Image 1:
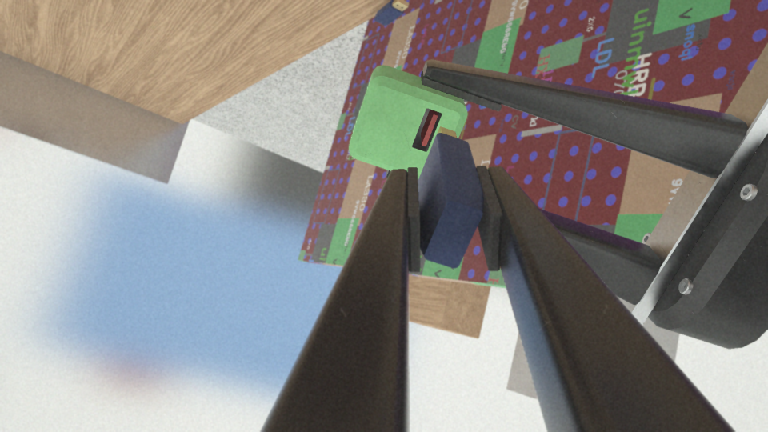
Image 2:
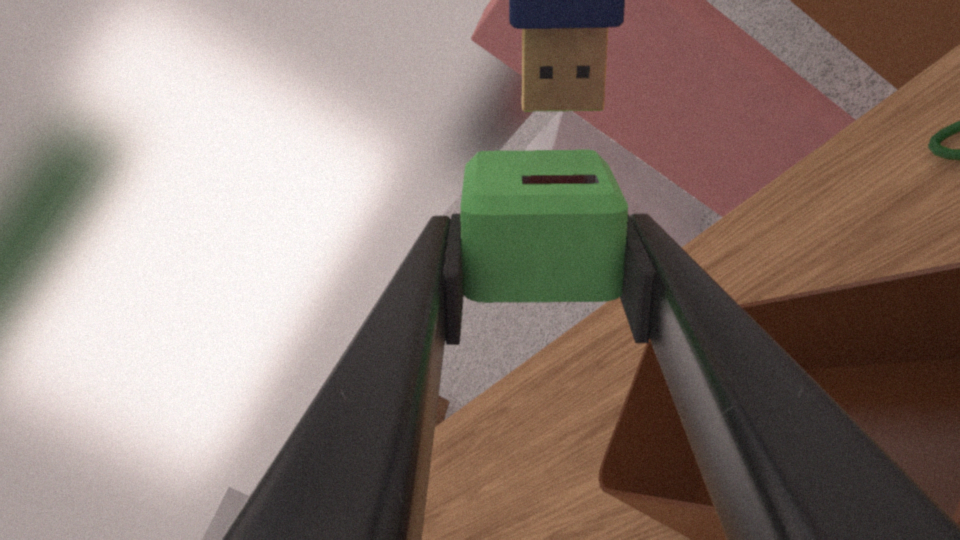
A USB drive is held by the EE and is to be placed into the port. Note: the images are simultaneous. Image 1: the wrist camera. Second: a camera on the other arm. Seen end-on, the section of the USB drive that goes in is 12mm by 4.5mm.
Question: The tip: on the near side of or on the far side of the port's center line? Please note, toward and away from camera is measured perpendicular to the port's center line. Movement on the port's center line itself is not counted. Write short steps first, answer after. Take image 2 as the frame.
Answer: Image 2: tip at [562, 108], port at [559, 179]
Image 1: tip at [439, 149], port at [426, 130]
Let g be the gap along the axis, d the offset away from image 2's camera, and s the offset to the right in image 2
s ≈ 0.1 mm
In image 2 it looks 10.6 mm out along the axis: 0.95 g + 0.31 d = 10.6
In image 1 it looks 2.9 mm across the axis (right is positive): -0.85 d + 0.52 s = 2.9
Solving: g = 12.3 mm, d = -3.4 mm
Answer: Near side
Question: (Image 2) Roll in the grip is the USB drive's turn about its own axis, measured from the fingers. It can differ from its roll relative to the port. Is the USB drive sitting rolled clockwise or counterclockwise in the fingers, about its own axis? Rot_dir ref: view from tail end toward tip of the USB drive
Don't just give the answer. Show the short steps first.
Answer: Across its tip, its midline runs from [522, 108] to [602, 107]
Square in the fingers, that would run from [525, 112] to [597, 104]
So it's rolled about 21° clockwise
Answer: Clockwise
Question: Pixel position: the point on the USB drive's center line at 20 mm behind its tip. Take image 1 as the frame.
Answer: [444, 177]
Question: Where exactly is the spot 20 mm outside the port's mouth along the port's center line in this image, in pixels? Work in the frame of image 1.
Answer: [429, 154]
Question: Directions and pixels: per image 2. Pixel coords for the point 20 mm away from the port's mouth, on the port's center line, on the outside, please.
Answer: [563, 51]
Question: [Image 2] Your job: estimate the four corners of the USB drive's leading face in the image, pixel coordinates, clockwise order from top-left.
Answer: [521, 105], [600, 104], [604, 111], [522, 112]
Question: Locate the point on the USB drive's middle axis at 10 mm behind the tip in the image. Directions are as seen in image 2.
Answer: [564, 39]
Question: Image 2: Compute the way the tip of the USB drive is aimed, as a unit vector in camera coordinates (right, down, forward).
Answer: [0.02, 0.91, 0.41]
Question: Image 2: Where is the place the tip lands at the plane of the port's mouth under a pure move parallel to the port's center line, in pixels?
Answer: [559, 186]
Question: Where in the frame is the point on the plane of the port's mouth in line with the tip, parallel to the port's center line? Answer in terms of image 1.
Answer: [437, 135]
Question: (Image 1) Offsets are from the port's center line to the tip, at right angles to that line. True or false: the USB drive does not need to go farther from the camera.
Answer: True
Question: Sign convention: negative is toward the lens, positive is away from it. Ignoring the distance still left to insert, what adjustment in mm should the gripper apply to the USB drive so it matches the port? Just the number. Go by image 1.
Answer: -1.8
